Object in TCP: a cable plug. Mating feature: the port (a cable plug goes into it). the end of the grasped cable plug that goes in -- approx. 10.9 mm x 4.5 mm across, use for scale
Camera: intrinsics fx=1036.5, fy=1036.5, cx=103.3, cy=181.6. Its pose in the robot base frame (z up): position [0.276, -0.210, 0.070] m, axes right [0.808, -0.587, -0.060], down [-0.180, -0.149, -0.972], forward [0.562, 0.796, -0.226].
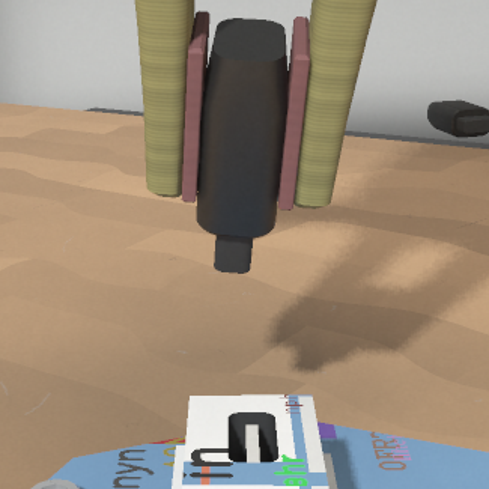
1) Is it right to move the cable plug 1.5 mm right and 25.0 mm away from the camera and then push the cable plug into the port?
No. That move goes the wrong way. Tilt the cable plug's top 5 degrees left and 20 degrees away from the camera, pivoting on its leading end. Roll it 3 degrees counterclockwise, as seen from its top. Move the cable plug 1.5 mm right and 25.0 mm towards the camera. Then slide it straight in.
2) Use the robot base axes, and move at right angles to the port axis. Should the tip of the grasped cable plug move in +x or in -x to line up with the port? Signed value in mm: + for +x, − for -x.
-15.8
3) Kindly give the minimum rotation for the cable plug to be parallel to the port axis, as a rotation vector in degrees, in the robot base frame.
[-18, 10, 0]
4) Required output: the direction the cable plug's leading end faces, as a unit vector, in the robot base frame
[0.16, 0.31, -0.94]
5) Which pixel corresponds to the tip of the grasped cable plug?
(233, 248)
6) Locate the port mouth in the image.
(252, 436)
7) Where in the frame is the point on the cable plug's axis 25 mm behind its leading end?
(247, 73)
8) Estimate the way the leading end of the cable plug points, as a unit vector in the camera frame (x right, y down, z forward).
[0.01, 0.84, 0.55]
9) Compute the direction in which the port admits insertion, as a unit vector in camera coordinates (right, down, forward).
[0.06, 0.97, 0.23]
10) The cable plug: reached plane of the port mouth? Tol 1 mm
No
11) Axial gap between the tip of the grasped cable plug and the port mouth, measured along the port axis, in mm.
13.6 mm
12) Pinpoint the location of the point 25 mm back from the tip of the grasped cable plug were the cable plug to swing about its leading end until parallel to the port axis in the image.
(227, 52)
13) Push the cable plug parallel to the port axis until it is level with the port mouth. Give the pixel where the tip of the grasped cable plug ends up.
(236, 347)
